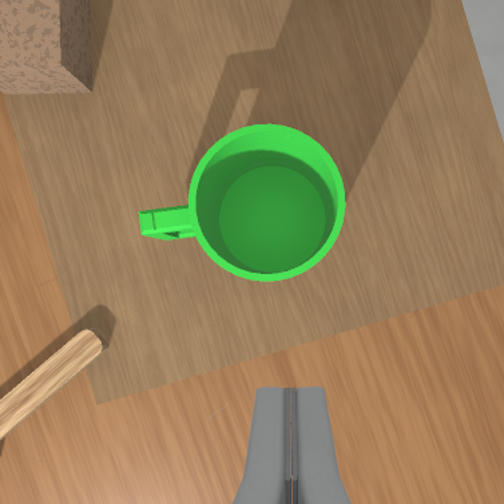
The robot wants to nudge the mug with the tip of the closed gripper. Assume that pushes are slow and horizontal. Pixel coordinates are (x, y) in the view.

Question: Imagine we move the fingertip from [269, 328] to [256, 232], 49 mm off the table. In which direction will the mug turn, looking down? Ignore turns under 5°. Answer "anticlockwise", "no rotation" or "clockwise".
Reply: no rotation
